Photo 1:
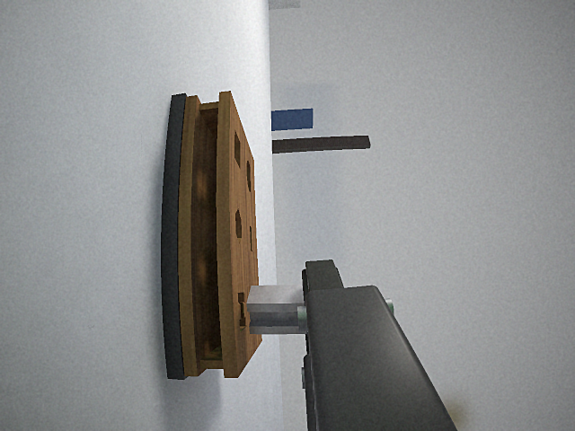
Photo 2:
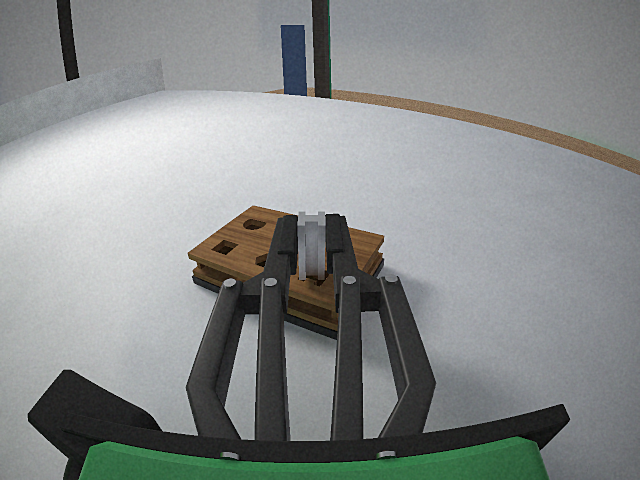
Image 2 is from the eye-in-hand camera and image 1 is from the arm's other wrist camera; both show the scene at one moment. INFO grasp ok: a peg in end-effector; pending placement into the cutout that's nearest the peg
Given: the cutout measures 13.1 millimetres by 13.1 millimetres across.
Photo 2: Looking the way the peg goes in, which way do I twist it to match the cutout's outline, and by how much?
Clockwise, 28°

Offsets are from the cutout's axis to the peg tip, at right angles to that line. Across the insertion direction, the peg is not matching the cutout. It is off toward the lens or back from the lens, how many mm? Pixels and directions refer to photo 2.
Toward the lens, 1 mm.

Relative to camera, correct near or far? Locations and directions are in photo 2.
Far

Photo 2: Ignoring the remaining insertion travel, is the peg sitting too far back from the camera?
No.

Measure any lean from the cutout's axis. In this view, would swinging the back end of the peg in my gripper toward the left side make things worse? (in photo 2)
No

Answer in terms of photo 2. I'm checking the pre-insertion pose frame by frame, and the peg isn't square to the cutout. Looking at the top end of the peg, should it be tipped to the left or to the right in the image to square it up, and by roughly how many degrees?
To the left, about 2°

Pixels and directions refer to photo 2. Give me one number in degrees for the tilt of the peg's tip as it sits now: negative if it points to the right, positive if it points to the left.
+2°

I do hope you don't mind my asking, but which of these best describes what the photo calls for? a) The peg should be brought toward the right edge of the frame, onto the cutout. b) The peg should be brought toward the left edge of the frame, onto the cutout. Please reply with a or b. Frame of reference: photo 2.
a

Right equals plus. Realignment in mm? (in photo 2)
1 mm
